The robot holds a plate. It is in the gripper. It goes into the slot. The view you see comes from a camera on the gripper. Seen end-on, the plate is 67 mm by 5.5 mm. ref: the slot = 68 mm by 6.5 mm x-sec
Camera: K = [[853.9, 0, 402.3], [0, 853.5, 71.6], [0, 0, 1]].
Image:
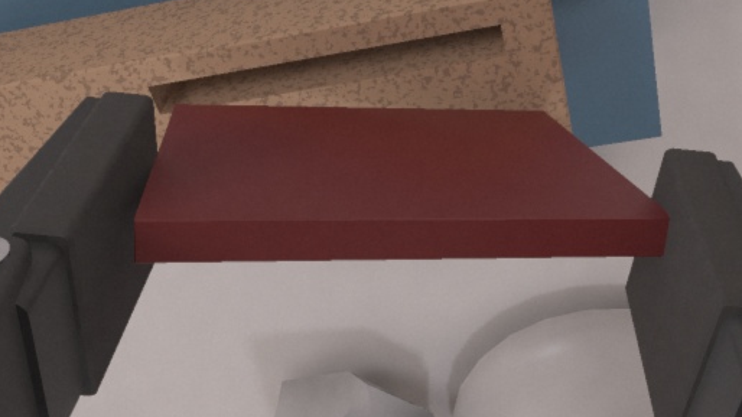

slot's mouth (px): (322, 71)
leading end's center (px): (365, 121)
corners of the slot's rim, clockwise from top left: (147, 86), (500, 24), (506, 55), (160, 114)
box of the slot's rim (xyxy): [147, 24, 506, 114]
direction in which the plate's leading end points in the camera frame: [-0.16, -0.22, 0.96]
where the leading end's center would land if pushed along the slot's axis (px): (369, 99)
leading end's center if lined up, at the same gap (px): (316, 92)
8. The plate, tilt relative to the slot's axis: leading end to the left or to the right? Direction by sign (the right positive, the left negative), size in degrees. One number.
-8.7
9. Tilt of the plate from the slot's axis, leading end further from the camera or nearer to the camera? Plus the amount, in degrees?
further, 20.0 degrees
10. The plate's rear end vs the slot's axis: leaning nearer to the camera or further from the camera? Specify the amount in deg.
nearer, 20.0 degrees
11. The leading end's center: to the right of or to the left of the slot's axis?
right
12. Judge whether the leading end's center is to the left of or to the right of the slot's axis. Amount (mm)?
right, 9.7 mm
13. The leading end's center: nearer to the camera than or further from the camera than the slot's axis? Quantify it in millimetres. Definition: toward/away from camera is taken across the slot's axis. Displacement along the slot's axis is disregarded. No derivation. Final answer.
further, 3.8 mm
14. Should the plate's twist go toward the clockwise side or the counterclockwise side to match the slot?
counterclockwise
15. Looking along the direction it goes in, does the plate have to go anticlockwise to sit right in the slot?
Yes
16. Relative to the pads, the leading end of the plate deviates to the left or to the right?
left
